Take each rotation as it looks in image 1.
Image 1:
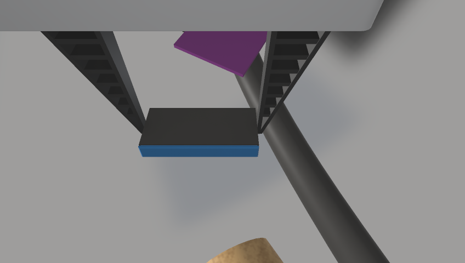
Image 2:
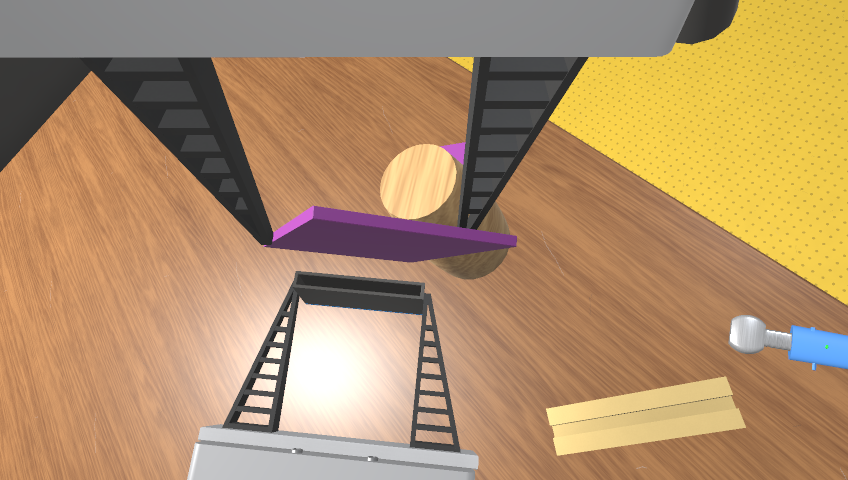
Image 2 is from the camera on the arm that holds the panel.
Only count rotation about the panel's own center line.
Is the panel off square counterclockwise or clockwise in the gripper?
counterclockwise

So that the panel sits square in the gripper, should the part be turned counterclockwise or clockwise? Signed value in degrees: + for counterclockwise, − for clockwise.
-3.9
